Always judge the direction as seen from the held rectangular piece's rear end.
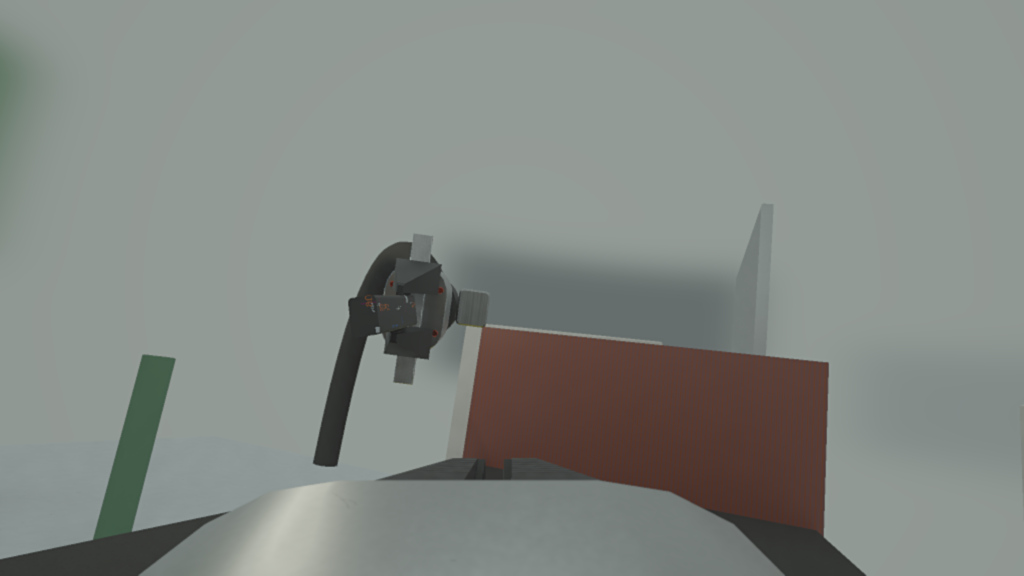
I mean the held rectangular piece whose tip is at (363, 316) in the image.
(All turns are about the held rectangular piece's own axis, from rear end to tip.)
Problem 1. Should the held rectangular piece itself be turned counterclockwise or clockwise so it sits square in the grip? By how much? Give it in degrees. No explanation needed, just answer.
counterclockwise, 14.7°
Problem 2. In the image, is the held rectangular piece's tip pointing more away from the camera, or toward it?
toward
